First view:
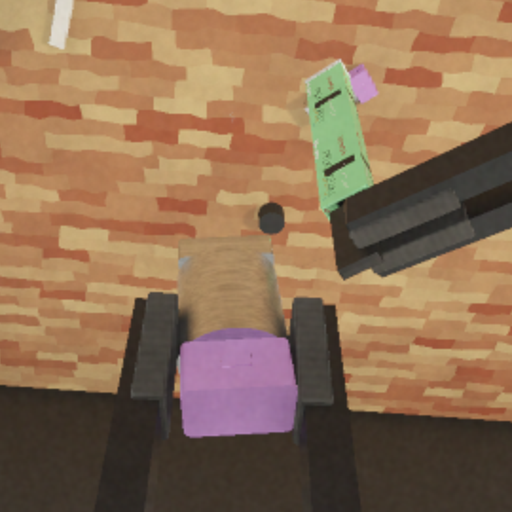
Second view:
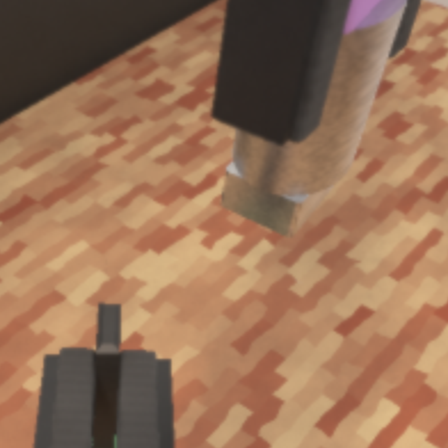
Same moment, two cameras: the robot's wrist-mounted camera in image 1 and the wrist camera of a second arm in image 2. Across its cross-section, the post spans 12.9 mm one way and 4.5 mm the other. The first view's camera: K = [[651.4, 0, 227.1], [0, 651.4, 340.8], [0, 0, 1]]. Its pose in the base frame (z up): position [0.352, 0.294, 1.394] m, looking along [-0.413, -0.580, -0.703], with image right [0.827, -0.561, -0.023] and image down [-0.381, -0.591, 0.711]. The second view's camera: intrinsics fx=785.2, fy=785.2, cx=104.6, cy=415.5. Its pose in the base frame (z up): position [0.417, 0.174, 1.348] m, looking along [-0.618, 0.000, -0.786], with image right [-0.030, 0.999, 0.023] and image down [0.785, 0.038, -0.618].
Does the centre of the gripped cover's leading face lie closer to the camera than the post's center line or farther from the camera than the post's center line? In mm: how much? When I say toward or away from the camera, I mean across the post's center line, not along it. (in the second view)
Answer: Farther, 29 mm
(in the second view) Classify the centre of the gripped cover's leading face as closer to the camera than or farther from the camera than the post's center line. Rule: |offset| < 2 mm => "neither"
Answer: Farther
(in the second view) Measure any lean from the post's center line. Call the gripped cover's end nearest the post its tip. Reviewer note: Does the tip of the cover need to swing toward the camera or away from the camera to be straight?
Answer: The tip needs to swing 6° toward the camera.
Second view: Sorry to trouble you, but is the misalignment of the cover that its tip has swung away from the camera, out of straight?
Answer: Yes
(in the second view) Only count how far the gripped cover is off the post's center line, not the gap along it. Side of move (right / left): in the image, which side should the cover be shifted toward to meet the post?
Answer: Left
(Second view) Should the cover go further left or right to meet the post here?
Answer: left
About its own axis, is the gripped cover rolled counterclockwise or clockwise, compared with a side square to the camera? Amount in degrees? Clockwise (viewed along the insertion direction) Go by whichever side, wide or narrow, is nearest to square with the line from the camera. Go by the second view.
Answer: Clockwise, 18°
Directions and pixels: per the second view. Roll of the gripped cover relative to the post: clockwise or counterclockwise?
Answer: Clockwise
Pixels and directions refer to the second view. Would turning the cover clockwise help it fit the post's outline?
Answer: No.
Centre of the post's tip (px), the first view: (360, 268)
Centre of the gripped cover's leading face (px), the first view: (224, 260)
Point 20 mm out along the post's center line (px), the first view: (368, 316)
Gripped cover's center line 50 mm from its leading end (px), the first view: (238, 402)
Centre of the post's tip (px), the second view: (109, 323)
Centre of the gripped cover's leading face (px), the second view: (284, 187)
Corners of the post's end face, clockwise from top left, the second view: (103, 303), (115, 303), (114, 344), (102, 344)
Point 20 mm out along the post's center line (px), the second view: (112, 236)
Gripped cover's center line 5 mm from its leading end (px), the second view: (289, 166)
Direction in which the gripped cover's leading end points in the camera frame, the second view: [-0.01, 0.54, 0.84]
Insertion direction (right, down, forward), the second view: [-0.02, 0.63, 0.78]
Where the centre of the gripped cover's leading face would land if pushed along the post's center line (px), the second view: (271, 242)
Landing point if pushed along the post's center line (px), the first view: (226, 230)
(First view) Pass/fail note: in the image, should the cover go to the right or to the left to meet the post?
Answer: To the right
